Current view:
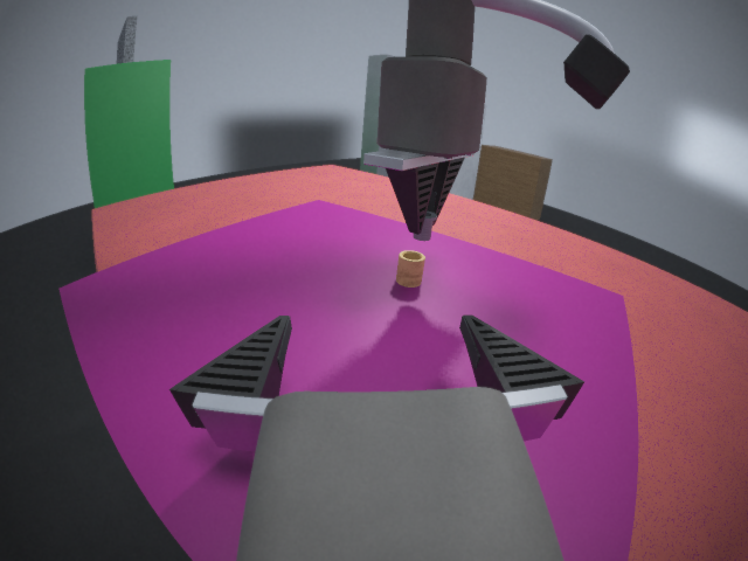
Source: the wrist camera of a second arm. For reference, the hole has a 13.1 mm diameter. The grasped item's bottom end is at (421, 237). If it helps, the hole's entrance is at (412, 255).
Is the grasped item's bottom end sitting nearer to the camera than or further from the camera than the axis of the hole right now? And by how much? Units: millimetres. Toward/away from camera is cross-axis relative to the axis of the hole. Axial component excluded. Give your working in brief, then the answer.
Lower end at (421, 237), hole at (412, 255)
Gap along the axis ≈ 15.7 mm
Pushed straight in, it lands at (418, 258)
Its miss has a component of 1.6 px nearer to the camera
Scale that way ≈ 0.56 px/mm
Offset = 1.6 / 0.56 = 2.9 mm
Final answer: 2.9 mm nearer
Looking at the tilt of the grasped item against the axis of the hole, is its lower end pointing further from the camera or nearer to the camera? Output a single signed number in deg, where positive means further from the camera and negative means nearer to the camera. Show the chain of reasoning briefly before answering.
If it were straight, the grasped item would be seen about 70° from end-on
It's seen about 68° from end-on
Its top leans 70 - 68 = 2° nearer to the camera, so its lower end points further from the camera
Final answer: 2
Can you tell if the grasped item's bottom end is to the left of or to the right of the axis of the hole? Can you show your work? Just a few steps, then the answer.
Lower end at (421, 237), hole at (412, 255)
Gap along the axis ≈ 15.7 mm
Pushed straight in, it lands at (418, 258)
Its miss has a component of 6.9 px to the right
Scale that way ≈ 1.4 px/mm
Offset = 6.9 / 1.4 = 4.9 mm
Final answer: right
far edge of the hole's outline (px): (412, 252)
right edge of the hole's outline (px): (421, 256)
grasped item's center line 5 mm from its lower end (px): (422, 230)
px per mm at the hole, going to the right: 1.4
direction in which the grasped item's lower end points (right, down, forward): [-0.05, 0.87, 0.48]
